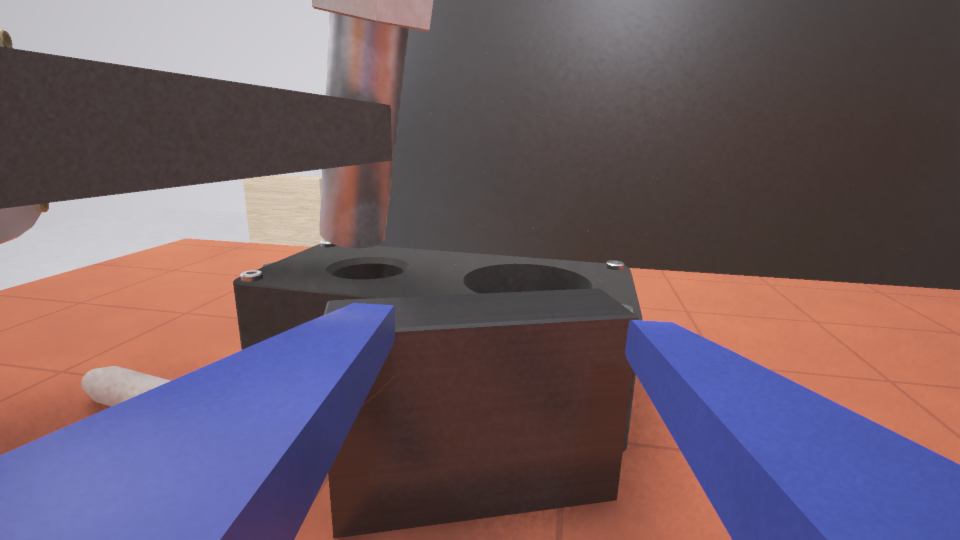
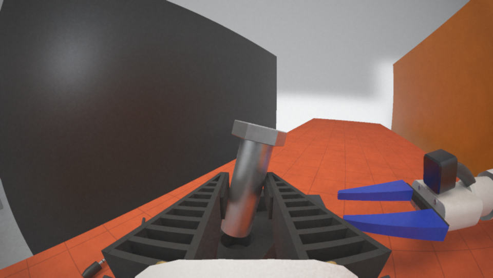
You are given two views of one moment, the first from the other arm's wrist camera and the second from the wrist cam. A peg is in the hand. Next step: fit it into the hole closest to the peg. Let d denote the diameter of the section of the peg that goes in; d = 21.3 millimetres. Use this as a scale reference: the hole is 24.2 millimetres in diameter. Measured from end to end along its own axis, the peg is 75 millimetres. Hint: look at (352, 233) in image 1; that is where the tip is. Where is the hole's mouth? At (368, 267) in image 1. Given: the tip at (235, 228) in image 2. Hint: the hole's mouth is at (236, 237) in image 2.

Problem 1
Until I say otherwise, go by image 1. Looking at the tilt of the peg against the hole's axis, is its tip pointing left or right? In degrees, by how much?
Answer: left, 7 deg
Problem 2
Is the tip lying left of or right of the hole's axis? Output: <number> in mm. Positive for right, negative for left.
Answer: -4.6
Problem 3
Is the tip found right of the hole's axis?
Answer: no
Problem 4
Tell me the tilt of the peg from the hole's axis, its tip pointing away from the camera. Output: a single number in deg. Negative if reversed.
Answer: +13
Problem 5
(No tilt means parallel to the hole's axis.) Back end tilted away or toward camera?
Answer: toward
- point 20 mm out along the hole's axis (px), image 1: (365, 209)
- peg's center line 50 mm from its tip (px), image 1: (365, 76)
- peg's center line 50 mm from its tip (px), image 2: (252, 163)
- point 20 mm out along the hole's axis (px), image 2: (235, 216)
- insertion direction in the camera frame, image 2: [0.00, 0.98, 0.20]
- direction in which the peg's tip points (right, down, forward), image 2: [-0.23, 0.97, 0.09]
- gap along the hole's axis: 11.9 mm
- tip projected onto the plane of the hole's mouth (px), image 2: (235, 241)
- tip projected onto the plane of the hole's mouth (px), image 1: (354, 268)
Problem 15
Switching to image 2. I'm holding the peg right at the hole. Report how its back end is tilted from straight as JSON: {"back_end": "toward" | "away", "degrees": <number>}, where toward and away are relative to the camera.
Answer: {"back_end": "away", "degrees": 5}
